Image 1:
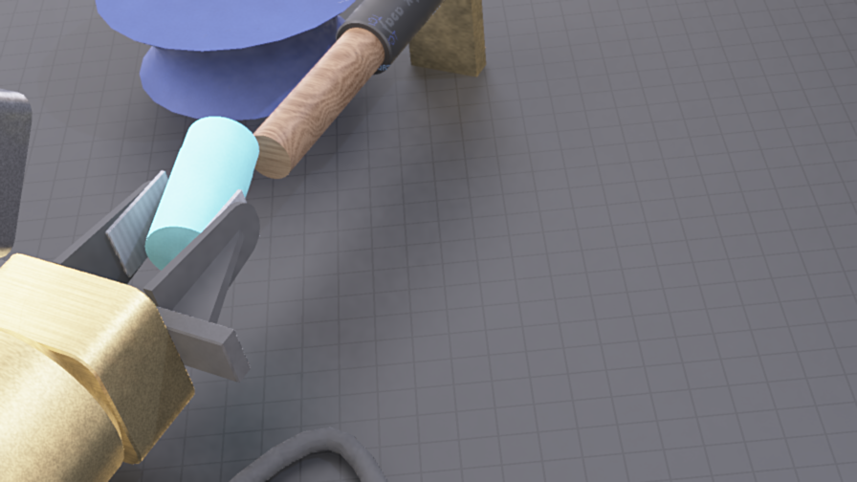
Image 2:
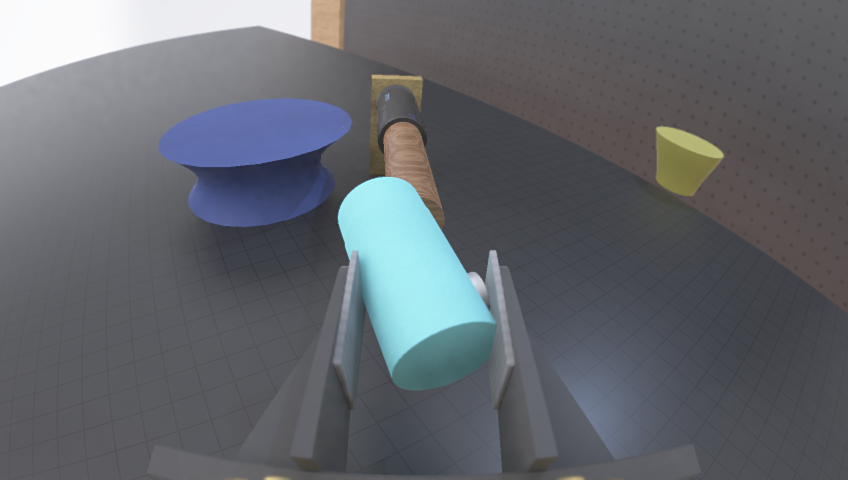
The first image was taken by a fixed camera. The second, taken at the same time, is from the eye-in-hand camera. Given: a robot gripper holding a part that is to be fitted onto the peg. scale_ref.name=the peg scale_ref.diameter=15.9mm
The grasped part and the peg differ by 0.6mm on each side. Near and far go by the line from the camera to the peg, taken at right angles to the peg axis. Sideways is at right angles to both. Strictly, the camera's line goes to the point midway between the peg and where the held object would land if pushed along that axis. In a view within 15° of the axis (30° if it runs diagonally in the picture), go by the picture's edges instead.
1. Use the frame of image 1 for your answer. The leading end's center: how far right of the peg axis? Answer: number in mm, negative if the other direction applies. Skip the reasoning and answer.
-12.6
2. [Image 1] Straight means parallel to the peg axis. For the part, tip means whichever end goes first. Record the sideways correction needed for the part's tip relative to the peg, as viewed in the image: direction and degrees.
Right, 16°
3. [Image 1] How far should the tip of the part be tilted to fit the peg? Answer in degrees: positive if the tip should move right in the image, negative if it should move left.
+16°
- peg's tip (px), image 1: (268, 157)
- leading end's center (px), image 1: (223, 143)
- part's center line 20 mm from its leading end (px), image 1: (206, 190)
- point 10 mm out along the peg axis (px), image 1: (251, 175)
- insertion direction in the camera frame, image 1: [0.42, -0.59, 0.69]
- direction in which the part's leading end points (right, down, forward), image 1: [0.15, -0.72, 0.68]
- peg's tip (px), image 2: (416, 221)
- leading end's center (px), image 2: (379, 212)
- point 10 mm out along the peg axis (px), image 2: (420, 242)
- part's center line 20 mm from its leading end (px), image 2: (404, 265)
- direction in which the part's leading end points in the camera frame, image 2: [-0.35, -0.65, 0.67]
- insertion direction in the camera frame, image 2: [-0.11, -0.57, 0.81]
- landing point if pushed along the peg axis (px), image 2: (379, 200)
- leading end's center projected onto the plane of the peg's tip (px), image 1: (233, 132)
